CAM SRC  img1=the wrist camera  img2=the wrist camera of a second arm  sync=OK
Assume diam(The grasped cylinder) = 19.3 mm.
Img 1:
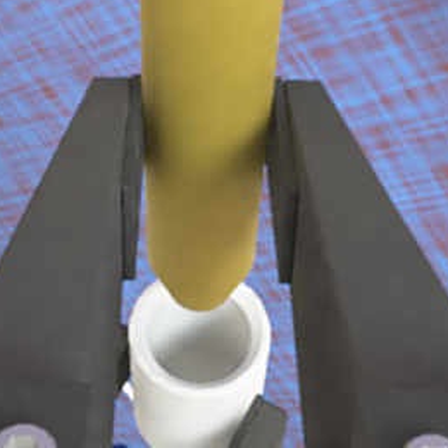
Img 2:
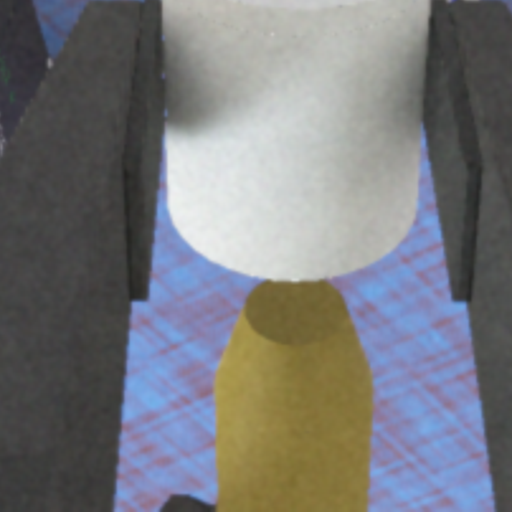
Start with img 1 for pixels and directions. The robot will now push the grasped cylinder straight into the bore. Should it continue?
Yes. It's lined up and straight, so guide it straight in.
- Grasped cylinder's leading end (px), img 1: (199, 282)
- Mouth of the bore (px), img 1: (199, 328)
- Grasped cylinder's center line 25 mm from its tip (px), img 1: (202, 205)
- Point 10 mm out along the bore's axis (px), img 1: (200, 302)
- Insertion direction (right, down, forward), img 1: [0.01, 0.69, 0.72]
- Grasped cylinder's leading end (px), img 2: (295, 308)
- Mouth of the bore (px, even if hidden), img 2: (292, 198)
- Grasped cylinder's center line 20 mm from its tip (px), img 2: (293, 431)
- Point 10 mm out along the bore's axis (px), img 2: (291, 267)
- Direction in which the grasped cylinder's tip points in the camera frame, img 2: [0.00, -0.88, -0.47]
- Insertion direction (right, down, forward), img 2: [0.00, -0.88, -0.47]
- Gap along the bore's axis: 16 mm
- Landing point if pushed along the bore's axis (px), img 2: (297, 196)
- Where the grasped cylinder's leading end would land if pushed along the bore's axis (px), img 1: (197, 326)
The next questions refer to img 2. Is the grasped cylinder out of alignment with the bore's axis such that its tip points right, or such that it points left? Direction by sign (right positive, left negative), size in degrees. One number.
0
